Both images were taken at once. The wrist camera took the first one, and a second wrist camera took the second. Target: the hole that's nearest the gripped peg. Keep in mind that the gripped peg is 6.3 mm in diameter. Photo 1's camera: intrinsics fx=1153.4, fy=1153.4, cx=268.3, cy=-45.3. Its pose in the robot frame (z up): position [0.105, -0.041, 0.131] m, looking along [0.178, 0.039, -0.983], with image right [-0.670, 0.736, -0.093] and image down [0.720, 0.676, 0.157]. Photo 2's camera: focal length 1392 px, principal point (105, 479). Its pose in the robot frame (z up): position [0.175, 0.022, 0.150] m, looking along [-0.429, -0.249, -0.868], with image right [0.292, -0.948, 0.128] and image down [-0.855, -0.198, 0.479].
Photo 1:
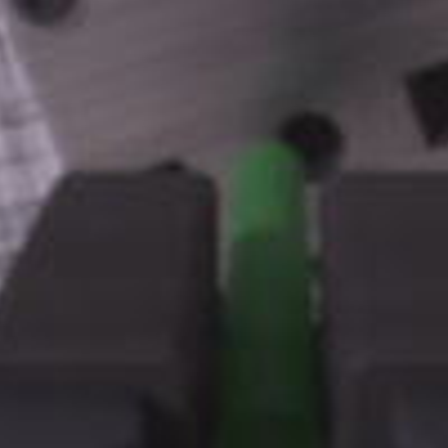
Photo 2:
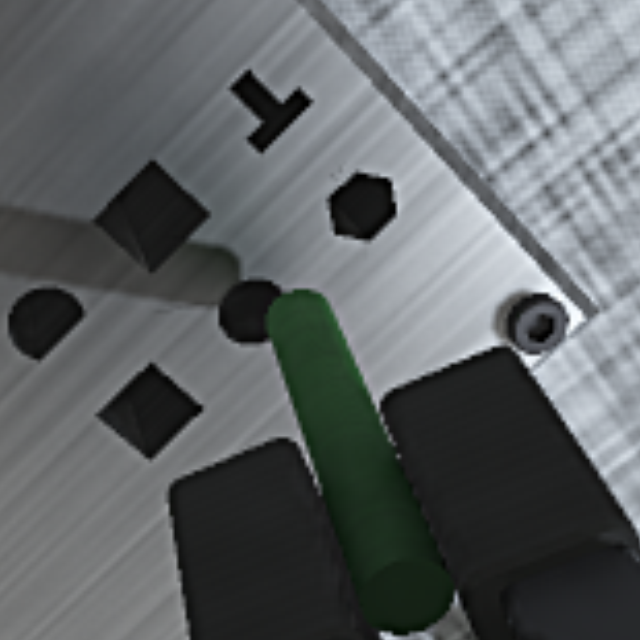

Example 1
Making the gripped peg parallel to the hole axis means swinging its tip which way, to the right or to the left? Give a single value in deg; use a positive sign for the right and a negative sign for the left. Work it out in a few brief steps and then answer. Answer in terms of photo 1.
Tip at (268, 175)
30 mm back along its center line: (268, 338)
If it were straight, that would be at (224, 338)
The difference has a component of 42.8 px to the right
At about 15.79 px/mm, that's 42.8 / 15.79 = 2.7 mm
Its tail end leans asin(2.7 / 30) = 5° that way, so its tip points to the left
Answer: 5
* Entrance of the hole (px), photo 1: (309, 148)
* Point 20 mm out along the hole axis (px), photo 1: (294, 231)
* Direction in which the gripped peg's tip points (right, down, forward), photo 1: [0.00, -0.16, 0.99]
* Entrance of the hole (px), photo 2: (253, 312)
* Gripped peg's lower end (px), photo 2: (299, 320)
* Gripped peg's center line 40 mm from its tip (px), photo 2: (395, 567)
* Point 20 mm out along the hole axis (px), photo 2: (305, 400)
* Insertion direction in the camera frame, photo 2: [-0.13, -0.48, 0.87]
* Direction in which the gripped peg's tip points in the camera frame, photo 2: [-0.04, -0.52, 0.85]
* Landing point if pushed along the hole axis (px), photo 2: (282, 293)
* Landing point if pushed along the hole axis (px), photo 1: (275, 151)
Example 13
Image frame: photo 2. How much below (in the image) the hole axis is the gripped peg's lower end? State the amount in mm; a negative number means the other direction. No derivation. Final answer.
-1.8
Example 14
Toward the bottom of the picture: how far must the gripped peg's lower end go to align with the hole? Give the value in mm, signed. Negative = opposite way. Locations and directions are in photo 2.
1.8
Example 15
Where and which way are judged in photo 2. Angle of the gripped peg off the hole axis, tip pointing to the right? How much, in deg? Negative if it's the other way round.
5
